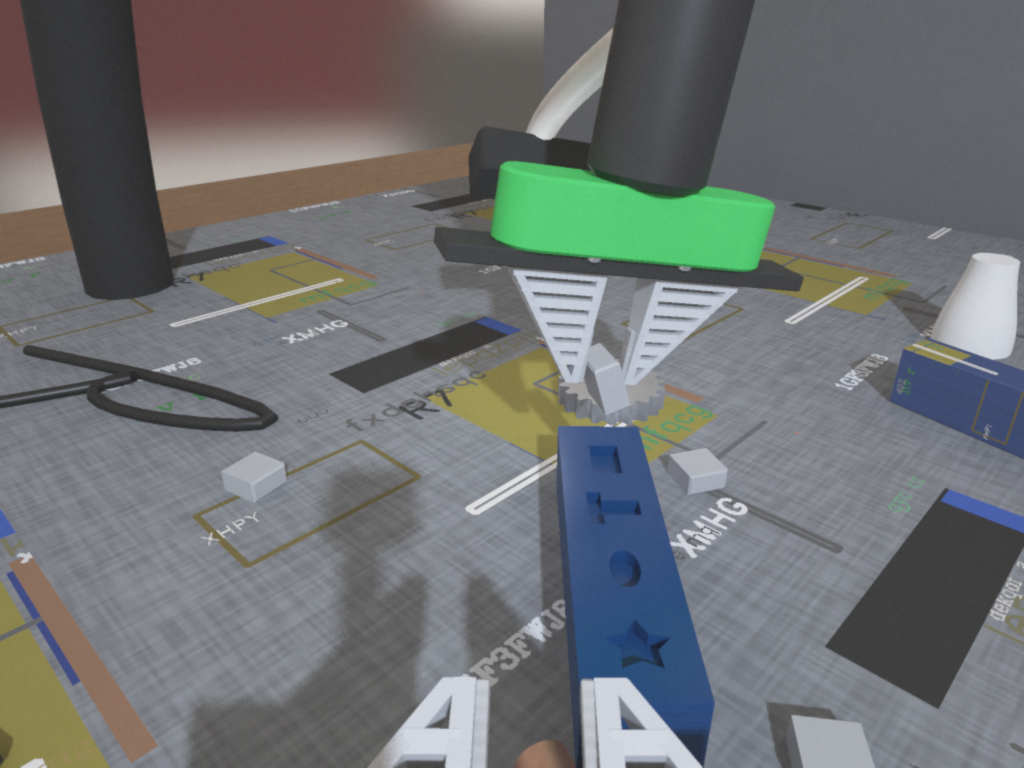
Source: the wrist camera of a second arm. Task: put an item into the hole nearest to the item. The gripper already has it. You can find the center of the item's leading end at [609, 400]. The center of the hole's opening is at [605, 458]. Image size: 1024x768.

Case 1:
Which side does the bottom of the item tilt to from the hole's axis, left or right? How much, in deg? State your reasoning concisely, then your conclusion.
Bottom at [609, 400]
20 mm back along its center line: [597, 356]
If it were straight, that would be at [612, 353]
The difference has a component of 14.2 px left
At about 2.71 px/mm, that's 14.2 / 2.71 = 5.2 mm
Its top leans asin(5.2 / 20) = 15° that way, so its bottom points right
Answer: right, 15°
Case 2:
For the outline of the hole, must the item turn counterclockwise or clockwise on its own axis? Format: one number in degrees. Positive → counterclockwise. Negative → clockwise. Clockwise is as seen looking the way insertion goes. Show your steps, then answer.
Across its bottom, its midline runs from [599, 404] to [618, 396]
Matched to the hole, that would run from [598, 403] to [619, 398]
So it's rolled about 16° counterclockwise
Answer: -16
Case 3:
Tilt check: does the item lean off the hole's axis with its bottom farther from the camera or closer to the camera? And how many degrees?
farther, 7°
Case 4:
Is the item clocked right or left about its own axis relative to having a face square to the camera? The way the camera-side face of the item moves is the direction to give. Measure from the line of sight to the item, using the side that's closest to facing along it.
right
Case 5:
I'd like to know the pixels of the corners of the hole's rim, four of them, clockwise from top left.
[588, 445], [616, 445], [622, 473], [592, 473]
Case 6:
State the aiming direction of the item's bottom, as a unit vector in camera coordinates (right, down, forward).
[0.27, 0.82, 0.50]
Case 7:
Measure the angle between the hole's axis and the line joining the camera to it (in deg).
58°
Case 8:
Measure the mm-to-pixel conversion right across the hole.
2.5
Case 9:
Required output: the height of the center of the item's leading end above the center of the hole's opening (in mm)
27.5 mm
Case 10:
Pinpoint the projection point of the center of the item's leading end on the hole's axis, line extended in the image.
[608, 398]
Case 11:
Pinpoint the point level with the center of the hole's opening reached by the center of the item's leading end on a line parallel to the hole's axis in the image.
[605, 460]
